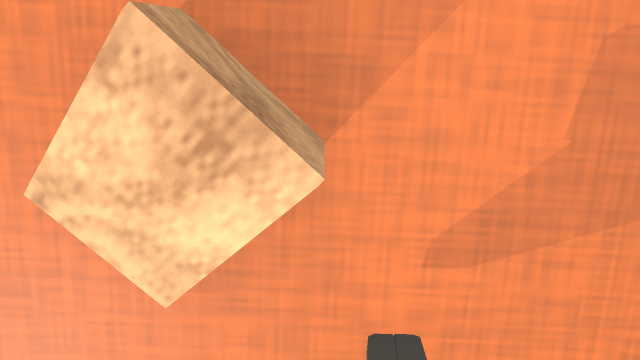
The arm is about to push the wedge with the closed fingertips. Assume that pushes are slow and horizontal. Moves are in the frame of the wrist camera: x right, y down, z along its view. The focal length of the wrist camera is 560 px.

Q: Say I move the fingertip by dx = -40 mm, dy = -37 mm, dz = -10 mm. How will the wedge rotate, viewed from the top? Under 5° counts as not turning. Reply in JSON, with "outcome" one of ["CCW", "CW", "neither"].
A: {"outcome": "neither"}
